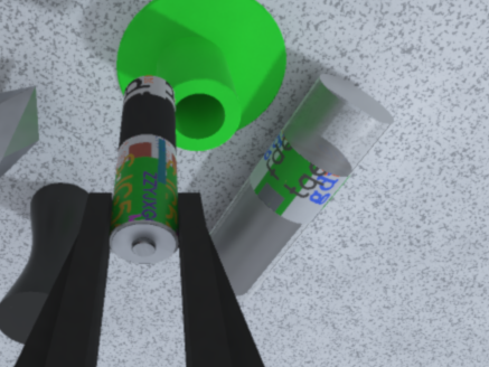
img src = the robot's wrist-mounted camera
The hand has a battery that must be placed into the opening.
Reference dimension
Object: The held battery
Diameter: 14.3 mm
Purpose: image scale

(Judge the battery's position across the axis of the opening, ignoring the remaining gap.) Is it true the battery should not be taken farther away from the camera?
No
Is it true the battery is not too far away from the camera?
Yes
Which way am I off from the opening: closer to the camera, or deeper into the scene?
Closer to the camera.
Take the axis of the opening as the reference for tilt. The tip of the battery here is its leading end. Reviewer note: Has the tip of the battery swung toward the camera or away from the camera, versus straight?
The tip has swung 9° toward the camera.
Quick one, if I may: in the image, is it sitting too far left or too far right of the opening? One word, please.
left
